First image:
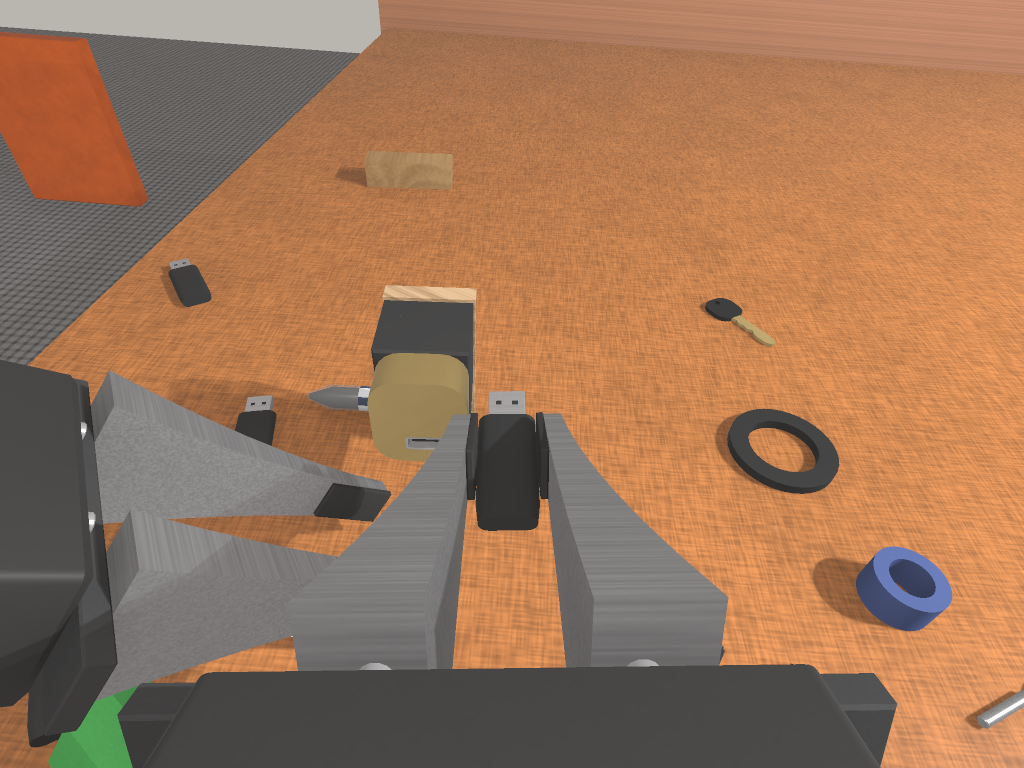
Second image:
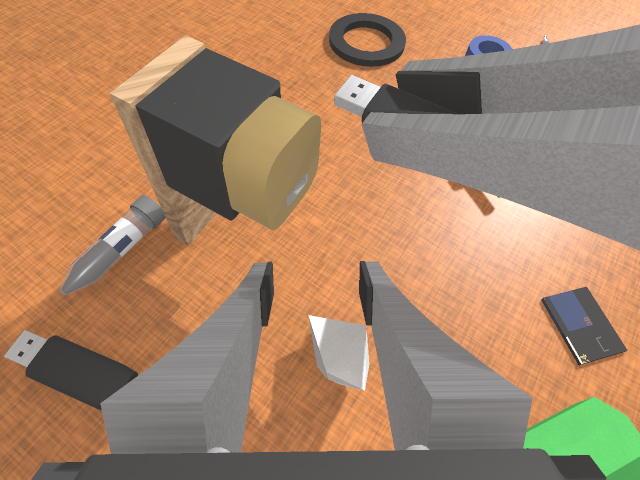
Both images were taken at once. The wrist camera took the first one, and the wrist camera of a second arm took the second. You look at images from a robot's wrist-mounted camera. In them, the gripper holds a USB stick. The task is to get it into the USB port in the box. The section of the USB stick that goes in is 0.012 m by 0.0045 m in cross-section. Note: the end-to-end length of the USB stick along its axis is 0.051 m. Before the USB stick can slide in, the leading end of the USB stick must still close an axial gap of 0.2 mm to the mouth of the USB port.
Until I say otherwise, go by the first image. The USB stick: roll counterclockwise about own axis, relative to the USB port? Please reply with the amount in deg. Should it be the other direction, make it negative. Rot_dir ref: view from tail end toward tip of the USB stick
3

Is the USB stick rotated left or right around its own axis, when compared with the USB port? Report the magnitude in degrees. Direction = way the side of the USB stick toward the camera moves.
left, 3°

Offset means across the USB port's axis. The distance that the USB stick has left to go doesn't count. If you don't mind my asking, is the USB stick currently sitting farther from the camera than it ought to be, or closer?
closer

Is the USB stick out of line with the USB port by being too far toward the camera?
Yes
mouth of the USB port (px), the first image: (425, 443)
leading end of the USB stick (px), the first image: (506, 395)
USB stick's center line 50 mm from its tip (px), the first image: (507, 521)
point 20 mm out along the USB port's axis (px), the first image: (419, 487)
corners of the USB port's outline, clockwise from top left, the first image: (407, 438), (441, 439), (442, 448), (408, 447)
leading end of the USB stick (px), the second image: (342, 89)
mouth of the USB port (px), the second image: (297, 189)
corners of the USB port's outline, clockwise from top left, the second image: (306, 174), (305, 182), (288, 205), (288, 197)
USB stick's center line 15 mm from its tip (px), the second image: (380, 106)
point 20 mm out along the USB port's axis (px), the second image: (345, 214)
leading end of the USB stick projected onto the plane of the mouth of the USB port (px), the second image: (341, 89)
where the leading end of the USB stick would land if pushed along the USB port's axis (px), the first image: (506, 395)
